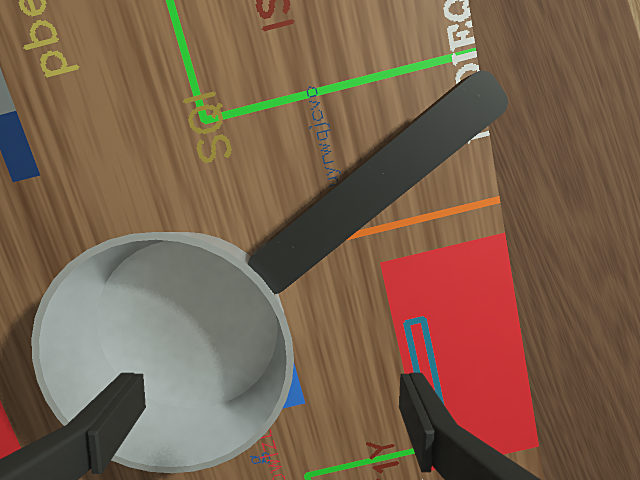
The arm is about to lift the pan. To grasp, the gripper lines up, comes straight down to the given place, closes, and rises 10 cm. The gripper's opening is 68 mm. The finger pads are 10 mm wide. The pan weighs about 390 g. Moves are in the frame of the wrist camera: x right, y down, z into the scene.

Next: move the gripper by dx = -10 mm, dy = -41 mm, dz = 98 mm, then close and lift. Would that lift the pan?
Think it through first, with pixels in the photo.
Open fingertips: (206, 238) and (341, 239)
Their height above the table: 20 mm
Way in: a finger hits the pan at (193, 238).
Answer: No.

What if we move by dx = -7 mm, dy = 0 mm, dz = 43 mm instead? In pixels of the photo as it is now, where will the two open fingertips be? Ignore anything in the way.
(175, 348) and (358, 348)

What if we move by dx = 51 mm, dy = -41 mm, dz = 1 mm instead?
(336, 235) and (585, 237)
